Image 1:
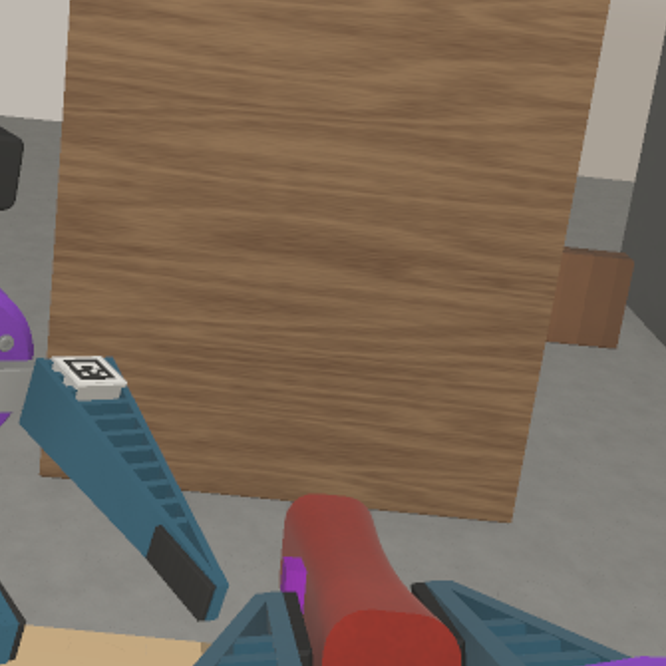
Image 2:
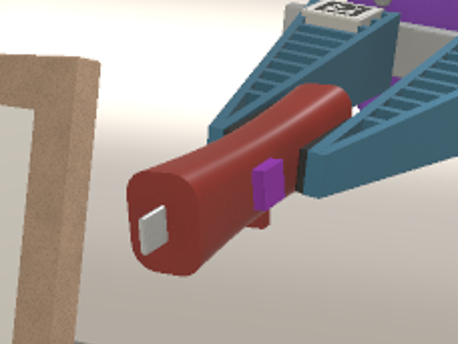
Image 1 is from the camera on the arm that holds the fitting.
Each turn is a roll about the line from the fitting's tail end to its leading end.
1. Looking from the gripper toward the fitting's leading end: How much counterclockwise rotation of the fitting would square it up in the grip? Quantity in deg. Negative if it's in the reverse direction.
+10
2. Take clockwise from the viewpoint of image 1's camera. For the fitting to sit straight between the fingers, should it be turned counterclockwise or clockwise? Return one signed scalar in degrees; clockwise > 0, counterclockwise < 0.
-10
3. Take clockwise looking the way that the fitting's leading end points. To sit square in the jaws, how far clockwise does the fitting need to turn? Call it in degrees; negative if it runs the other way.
-10
